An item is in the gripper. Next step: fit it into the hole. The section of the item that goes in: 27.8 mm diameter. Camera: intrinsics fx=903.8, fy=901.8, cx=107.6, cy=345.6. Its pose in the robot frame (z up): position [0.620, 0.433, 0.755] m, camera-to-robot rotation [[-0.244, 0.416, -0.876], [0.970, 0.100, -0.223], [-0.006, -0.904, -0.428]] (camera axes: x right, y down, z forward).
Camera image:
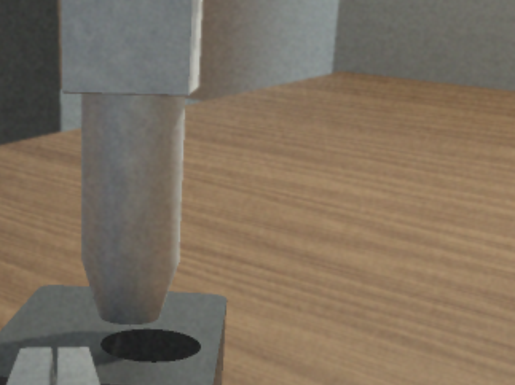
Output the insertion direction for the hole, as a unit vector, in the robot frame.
[0.10, 0.01, -0.99]
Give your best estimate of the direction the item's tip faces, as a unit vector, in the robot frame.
[0.10, 0.01, -0.99]
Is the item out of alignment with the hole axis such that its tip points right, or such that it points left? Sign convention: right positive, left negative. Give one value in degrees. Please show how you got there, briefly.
Tip at [129, 315]
50 mm back along its center line: [132, 140]
If it were straight, that would be at [132, 140]
The difference has a component of 0.0 px right
At about 3.68 px/mm, that's 0.0 / 3.68 = 0.0 mm
Its tail end leans asin(0.0 / 50) = 0° that way
So: 0
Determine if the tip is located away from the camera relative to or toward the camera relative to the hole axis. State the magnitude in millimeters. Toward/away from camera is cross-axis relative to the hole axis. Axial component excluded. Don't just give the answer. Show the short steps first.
Tip at [129, 315], hole at [150, 344]
Gap along the axis ≈ 7.3 mm
Pushed straight in, it lands at [128, 339]
Its miss has a component of 5.1 px away from the camera
Scale that way ≈ 1.14 px/mm
Offset = 5.1 / 1.14 = 4.5 mm
So: Away, 4.5 mm
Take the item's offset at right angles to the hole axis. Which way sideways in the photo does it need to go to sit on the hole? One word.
right
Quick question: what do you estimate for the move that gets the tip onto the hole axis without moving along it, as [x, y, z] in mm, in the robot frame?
[3.0, 7.2, 0.4]
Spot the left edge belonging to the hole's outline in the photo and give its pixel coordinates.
[100, 343]
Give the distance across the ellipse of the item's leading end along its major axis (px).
60 px
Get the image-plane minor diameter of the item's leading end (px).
18 px
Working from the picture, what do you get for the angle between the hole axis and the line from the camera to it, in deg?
71°
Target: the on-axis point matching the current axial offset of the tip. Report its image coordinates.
[151, 320]
